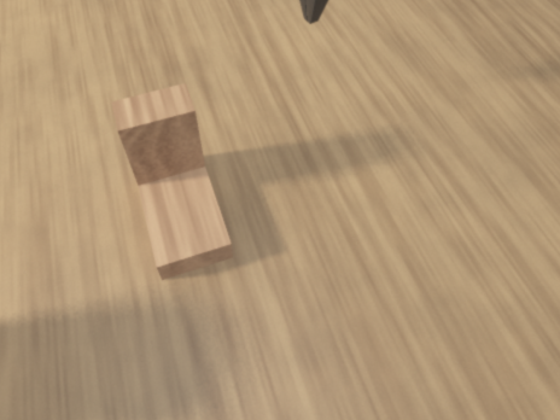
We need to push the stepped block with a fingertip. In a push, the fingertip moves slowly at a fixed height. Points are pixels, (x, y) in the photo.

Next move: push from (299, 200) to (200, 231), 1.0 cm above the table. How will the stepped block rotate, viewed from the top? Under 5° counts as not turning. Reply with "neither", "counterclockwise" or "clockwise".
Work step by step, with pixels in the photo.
In the photo, it goes mostly left.
The center of mass is at (171, 174). Projected to the push's height, it's at (175, 188).
The push's line passes below the center of mass.
Pushing left, below the center of mass, turns it clockwise.
Answer: clockwise
